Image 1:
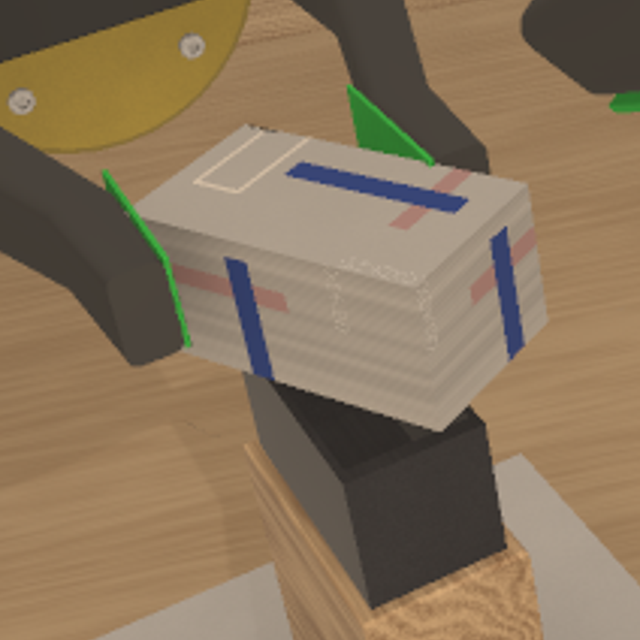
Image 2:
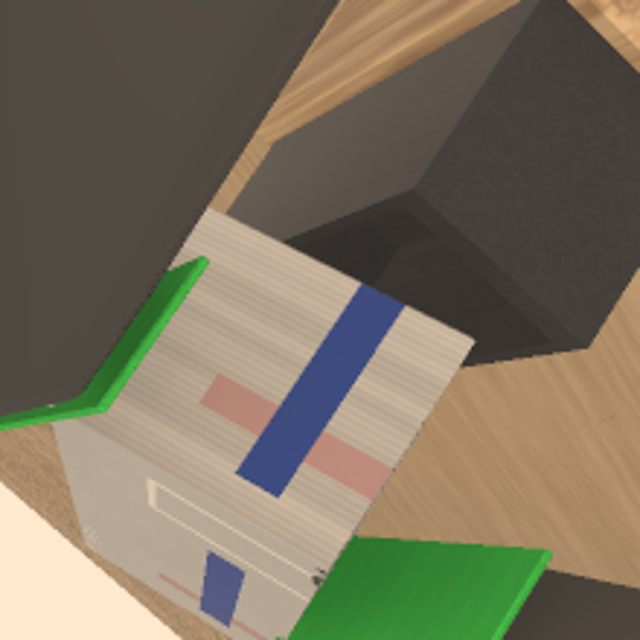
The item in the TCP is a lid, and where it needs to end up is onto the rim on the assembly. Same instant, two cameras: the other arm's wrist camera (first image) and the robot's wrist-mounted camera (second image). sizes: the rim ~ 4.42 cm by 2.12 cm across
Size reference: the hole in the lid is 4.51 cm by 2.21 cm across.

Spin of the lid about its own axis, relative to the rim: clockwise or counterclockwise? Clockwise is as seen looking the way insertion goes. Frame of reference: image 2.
Counterclockwise
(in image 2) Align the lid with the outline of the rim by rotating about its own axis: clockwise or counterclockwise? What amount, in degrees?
30° clockwise
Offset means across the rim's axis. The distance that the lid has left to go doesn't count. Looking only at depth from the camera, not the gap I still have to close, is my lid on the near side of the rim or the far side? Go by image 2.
It's on the far side.
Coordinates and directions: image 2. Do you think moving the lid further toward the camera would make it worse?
No
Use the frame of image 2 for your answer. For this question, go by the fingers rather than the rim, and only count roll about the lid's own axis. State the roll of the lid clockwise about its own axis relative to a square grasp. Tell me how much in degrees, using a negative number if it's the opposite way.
-30
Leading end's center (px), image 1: (350, 335)
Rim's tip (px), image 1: (351, 373)
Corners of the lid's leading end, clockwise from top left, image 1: (160, 346), (275, 252), (548, 323), (441, 434)
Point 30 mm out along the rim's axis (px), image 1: (312, 194)
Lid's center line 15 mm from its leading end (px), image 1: (331, 245)
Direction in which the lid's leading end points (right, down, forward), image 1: [0.14, 0.86, 0.48]
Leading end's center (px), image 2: (296, 378)
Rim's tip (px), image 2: (347, 310)
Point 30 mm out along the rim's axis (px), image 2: (187, 550)
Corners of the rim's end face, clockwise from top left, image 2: (176, 283), (413, 188), (588, 348), (304, 391)
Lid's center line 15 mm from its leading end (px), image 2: (217, 495)
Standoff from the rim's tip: 8.0 mm
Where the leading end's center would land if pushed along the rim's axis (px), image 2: (337, 317)
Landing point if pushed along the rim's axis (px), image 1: (360, 381)
